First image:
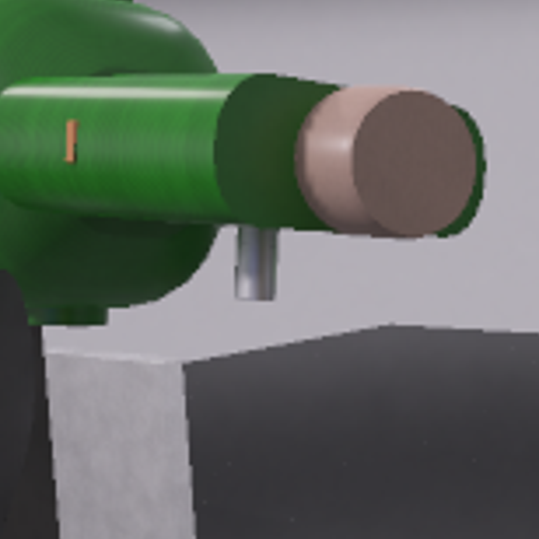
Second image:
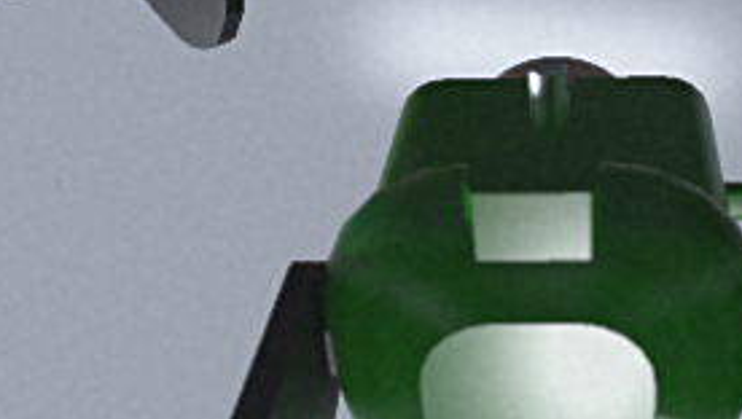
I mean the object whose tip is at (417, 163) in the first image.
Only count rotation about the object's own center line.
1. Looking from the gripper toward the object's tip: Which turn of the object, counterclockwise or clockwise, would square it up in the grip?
clockwise
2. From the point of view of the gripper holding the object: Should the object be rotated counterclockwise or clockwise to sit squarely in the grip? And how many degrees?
1.9° clockwise
